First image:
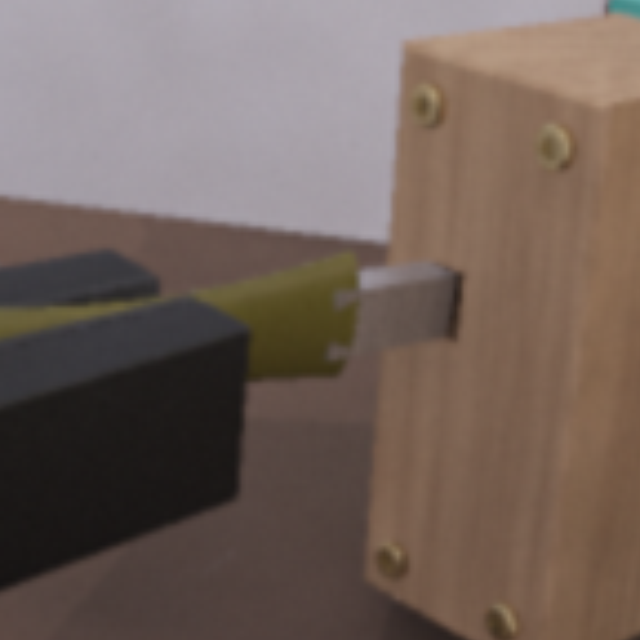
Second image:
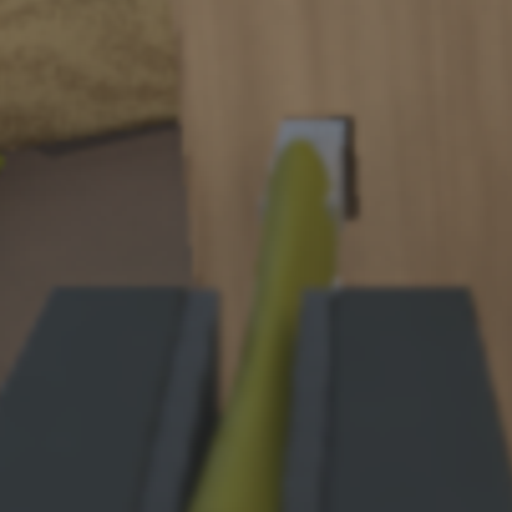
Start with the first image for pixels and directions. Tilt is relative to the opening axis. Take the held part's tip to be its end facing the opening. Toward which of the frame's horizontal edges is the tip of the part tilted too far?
Toward the bottom edge
